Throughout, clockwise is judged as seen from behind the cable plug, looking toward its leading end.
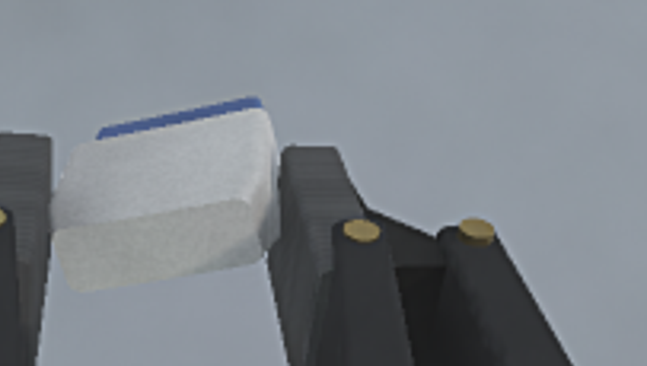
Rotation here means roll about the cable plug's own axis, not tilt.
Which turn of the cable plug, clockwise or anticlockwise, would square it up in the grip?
Clockwise
